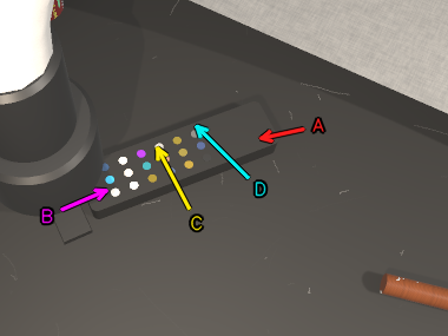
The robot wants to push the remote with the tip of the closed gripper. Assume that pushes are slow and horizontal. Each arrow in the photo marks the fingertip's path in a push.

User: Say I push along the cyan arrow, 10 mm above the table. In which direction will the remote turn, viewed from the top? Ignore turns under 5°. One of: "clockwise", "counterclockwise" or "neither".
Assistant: counterclockwise
